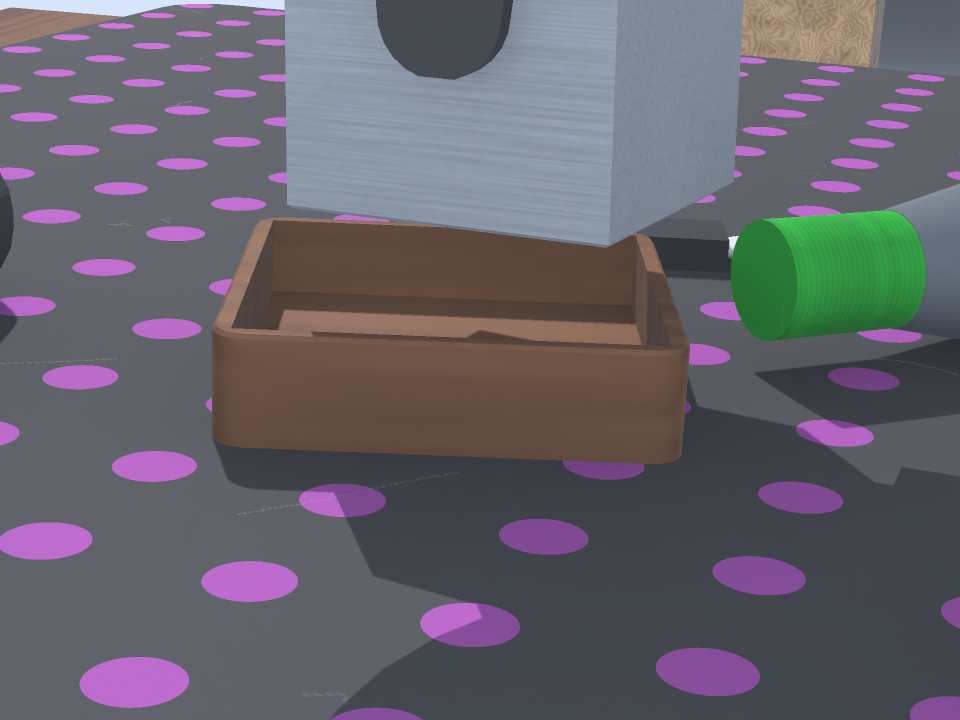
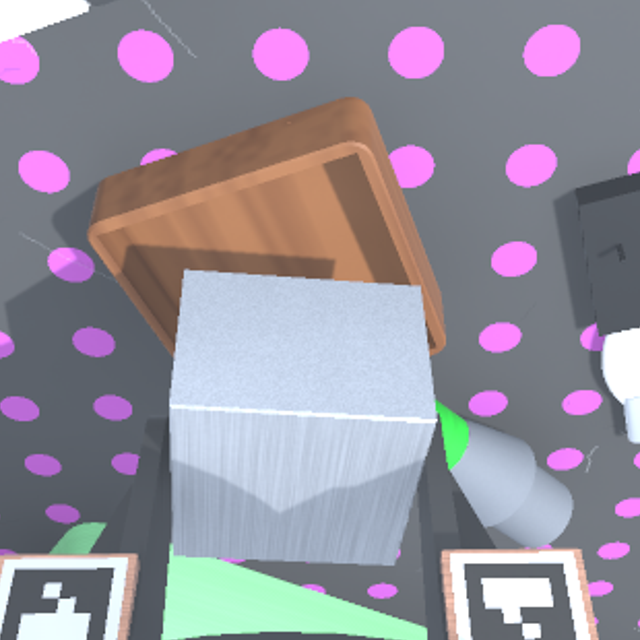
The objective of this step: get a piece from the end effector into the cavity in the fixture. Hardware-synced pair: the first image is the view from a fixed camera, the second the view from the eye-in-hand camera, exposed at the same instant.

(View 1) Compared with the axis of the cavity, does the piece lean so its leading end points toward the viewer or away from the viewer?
toward

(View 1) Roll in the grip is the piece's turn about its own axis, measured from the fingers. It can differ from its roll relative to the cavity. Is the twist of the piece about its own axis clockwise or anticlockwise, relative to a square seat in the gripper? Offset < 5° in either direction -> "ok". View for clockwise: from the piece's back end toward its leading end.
clockwise

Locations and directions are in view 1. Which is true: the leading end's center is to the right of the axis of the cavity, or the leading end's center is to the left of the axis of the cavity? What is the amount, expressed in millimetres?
right, 6 mm

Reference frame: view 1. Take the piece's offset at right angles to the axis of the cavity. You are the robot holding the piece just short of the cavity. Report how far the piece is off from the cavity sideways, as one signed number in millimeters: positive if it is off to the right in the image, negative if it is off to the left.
+6 mm

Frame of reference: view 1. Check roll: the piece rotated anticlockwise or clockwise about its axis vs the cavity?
clockwise

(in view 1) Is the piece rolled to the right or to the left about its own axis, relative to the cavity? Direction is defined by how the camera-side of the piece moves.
left

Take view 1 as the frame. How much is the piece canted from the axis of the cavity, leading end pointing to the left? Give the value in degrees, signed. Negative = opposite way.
-2

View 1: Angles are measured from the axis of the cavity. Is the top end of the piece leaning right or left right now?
Left

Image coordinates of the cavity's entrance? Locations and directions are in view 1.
[453, 277]

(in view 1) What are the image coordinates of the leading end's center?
[518, 196]

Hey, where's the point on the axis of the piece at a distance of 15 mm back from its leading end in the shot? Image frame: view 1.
[522, 50]

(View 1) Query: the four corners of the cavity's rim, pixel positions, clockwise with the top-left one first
[273, 220], [635, 235], [671, 346], [231, 328]

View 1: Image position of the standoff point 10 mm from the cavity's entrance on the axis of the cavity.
[457, 183]

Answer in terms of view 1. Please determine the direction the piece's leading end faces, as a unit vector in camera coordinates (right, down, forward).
[-0.02, 0.96, 0.28]

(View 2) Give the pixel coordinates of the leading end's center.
[294, 360]

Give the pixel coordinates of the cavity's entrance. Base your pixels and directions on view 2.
[277, 295]

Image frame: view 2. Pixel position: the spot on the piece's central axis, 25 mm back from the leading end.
[294, 484]

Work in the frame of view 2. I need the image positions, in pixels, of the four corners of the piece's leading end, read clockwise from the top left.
[184, 268], [420, 284], [384, 436], [185, 425]

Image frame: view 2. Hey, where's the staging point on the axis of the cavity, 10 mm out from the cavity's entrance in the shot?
[275, 340]

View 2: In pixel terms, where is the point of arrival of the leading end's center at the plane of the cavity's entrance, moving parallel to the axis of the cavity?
[295, 321]

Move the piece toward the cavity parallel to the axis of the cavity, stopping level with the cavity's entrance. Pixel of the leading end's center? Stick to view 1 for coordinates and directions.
[514, 278]
